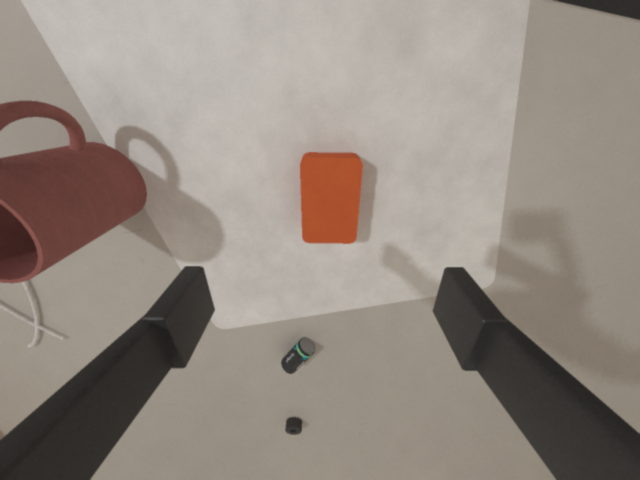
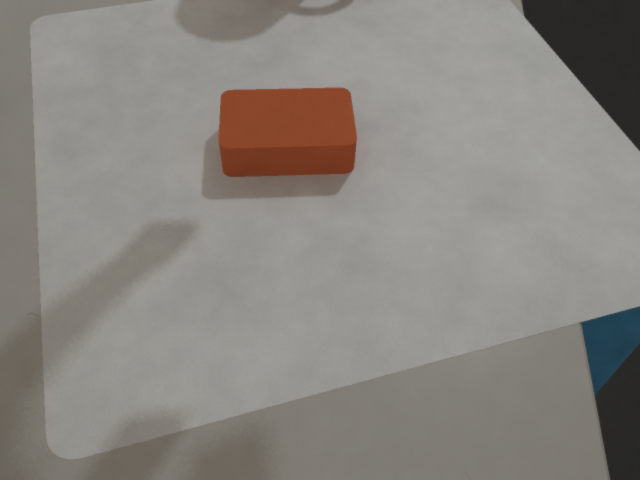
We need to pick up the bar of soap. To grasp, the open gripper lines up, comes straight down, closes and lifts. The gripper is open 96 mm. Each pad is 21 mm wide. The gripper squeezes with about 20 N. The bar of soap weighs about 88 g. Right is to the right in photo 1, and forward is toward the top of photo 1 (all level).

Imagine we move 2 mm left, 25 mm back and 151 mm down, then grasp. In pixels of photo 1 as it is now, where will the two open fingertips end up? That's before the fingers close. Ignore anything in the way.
[272, 209] and [369, 209]

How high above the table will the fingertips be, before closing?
12 mm

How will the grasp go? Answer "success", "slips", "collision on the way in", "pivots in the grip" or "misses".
success

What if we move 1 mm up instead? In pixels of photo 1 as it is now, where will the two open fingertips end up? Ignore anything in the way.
[209, 290] and [438, 291]

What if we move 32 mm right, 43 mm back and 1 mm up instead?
[289, 357] and [482, 358]
